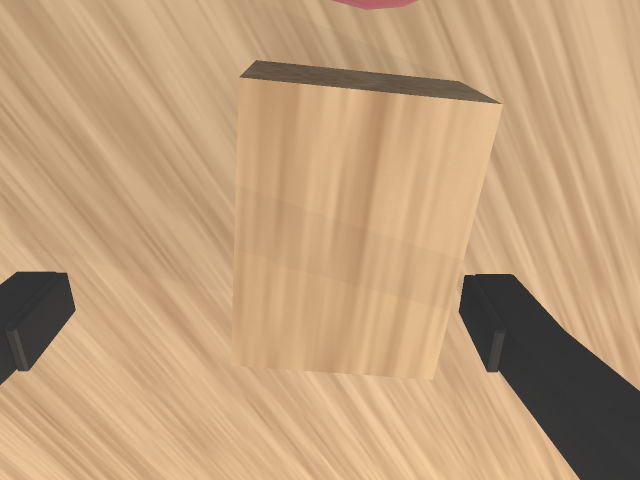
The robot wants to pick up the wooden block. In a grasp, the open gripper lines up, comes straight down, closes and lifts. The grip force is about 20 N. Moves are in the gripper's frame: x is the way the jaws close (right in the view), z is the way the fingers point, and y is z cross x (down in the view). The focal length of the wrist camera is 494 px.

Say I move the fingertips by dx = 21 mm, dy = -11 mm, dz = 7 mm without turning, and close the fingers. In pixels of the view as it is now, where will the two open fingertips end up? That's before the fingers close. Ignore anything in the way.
(163, 235) and (545, 238)

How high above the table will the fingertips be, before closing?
25 mm

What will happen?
It's held firmly, and lifts cleanly.

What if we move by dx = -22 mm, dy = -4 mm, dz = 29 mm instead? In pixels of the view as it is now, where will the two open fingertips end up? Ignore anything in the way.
(35, 223) and (358, 225)

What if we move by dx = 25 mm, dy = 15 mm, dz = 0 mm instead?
(187, 343) and (552, 344)

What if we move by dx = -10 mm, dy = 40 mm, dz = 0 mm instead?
(65, 419) and (403, 420)
